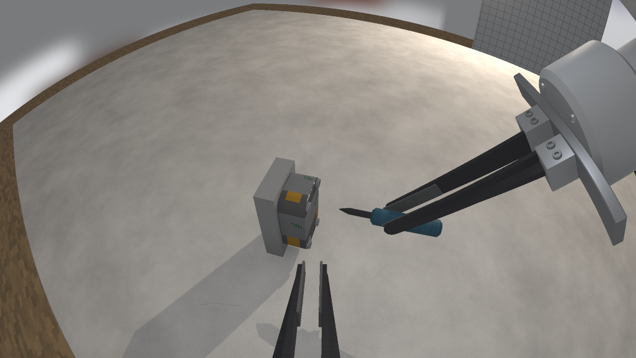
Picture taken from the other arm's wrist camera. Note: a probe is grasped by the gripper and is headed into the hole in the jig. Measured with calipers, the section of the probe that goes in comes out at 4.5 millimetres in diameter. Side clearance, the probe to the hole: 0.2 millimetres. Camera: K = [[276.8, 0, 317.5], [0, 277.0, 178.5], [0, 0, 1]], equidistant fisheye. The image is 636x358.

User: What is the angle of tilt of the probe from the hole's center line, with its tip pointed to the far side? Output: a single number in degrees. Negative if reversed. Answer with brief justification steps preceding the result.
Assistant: If it were straight, the probe would be seen about 85° from end-on
It's seen about 78° from end-on
Its tail end leans 85 - 78 = 7° to the near side, so its tip points to the far side
Answer: 7
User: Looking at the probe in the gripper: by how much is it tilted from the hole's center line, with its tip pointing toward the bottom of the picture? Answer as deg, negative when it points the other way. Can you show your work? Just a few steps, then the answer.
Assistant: Tip at (339, 209)
50 mm back along its center line: (412, 223)
If it were straight, that would be at (411, 223)
The difference has a component of 0.2 px toward the top of the picture
At about 1.51 px/mm, that's 0.2 / 1.51 = 0.1 mm
Its tail end leans asin(0.1 / 50) = 0° that way
Answer: 0
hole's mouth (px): (314, 203)
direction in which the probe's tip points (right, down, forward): [-0.94, -0.17, 0.30]
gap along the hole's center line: 17.1 mm
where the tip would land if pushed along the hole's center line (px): (314, 203)
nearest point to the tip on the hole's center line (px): (339, 209)
